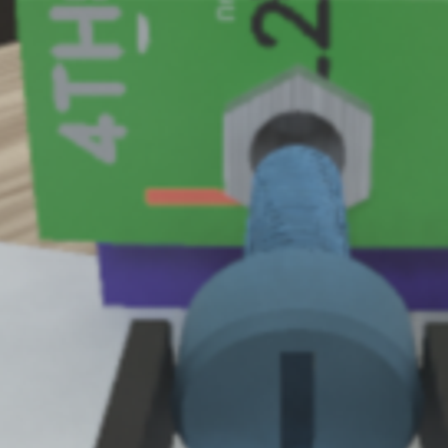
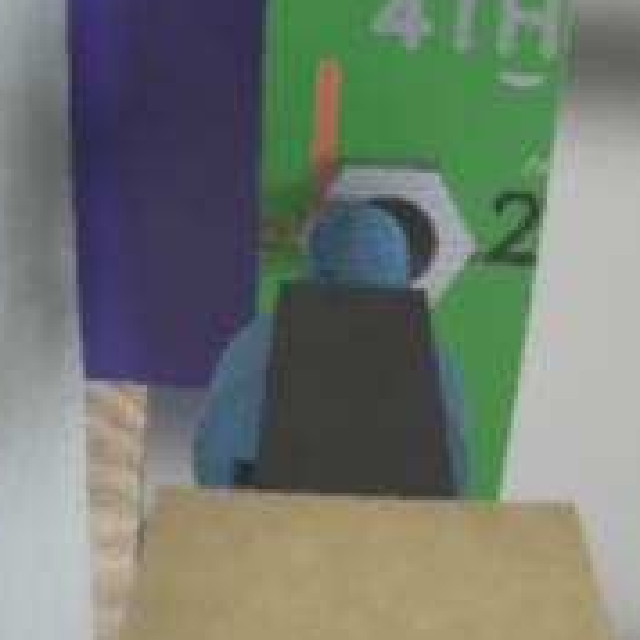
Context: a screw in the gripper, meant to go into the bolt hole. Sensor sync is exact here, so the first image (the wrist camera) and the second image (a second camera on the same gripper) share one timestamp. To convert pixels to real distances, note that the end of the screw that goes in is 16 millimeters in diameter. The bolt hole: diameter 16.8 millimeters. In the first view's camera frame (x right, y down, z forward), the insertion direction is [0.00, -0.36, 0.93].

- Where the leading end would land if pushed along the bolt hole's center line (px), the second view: (357, 242)
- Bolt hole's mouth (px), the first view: (297, 156)
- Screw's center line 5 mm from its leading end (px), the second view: (356, 262)
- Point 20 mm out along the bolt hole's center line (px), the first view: (296, 207)
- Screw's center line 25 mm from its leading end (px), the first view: (297, 264)
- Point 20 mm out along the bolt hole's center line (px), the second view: (390, 302)
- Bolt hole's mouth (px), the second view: (385, 244)
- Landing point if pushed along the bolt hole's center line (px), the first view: (297, 180)

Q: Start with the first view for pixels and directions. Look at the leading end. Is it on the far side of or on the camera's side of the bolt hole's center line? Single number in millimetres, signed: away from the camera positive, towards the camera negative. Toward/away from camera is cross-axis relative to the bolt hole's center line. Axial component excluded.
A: 4.5

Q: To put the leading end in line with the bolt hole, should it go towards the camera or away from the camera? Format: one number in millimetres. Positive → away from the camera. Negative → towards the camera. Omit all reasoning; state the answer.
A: -4.5
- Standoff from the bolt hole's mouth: 2.3 mm
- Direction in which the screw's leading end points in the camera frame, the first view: [-0.01, -0.42, 0.91]
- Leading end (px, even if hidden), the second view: (357, 248)
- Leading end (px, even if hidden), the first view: (296, 186)

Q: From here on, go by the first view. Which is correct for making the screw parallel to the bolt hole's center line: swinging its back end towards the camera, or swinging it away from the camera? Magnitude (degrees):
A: 3° towards

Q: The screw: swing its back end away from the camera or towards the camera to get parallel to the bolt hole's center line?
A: Towards

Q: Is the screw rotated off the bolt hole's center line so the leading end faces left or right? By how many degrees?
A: 0°
